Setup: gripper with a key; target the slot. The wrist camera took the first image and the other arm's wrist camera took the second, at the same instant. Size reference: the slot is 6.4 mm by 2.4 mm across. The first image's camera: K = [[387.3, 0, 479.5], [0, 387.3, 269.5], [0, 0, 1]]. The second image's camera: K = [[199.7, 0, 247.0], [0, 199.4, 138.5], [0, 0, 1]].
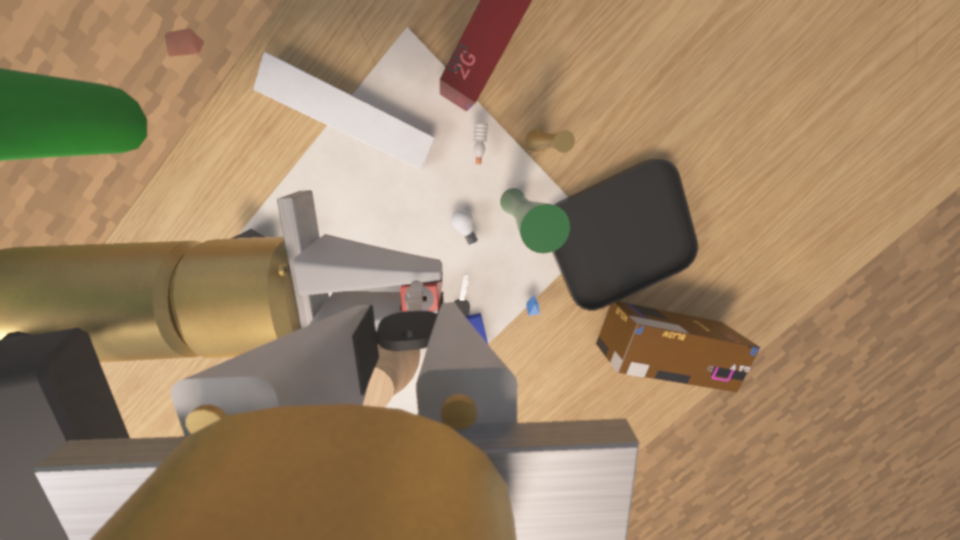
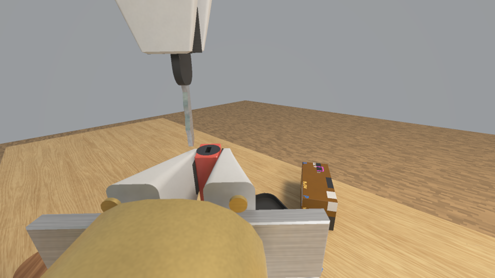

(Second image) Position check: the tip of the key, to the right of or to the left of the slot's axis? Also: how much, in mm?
left, 8.1 mm

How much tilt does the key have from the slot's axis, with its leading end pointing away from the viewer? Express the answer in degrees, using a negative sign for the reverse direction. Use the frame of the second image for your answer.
-4.8

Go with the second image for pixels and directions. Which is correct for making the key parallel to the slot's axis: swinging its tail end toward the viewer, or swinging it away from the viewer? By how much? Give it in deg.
toward, 4.8 degrees
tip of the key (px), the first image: (415, 282)
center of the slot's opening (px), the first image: (419, 298)
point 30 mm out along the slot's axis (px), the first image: (408, 333)
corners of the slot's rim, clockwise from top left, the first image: (411, 296), (426, 295), (427, 301), (411, 301)
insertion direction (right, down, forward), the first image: [-0.03, -0.33, 0.94]
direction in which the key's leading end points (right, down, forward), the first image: [-0.12, -0.33, 0.94]
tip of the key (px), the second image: (191, 145)
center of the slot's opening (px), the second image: (208, 149)
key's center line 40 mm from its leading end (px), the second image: (182, 59)
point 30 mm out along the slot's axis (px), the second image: (201, 90)
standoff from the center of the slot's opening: 2.8 mm
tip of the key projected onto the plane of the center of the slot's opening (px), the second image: (192, 150)
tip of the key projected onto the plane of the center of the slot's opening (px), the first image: (416, 280)
